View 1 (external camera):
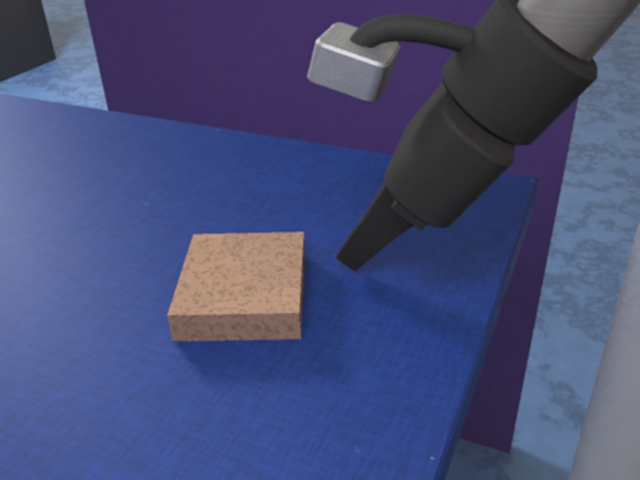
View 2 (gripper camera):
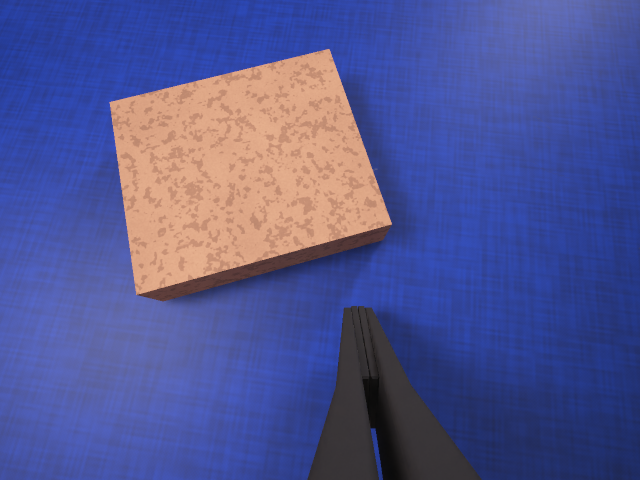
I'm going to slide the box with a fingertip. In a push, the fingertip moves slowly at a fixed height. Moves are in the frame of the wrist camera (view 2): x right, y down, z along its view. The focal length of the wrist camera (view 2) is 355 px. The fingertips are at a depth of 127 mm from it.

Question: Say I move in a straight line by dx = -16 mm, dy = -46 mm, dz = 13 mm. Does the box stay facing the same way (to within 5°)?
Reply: No
